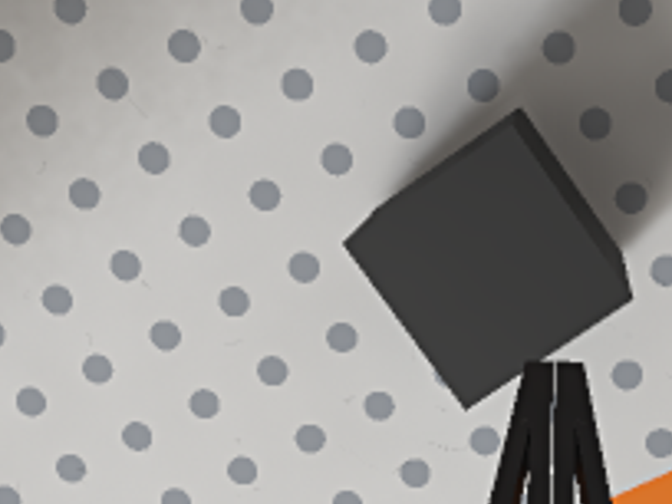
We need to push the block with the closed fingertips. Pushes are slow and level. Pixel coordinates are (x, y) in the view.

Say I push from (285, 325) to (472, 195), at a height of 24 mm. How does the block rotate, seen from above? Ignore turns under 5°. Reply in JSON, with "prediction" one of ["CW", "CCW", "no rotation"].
{"prediction": "CW"}
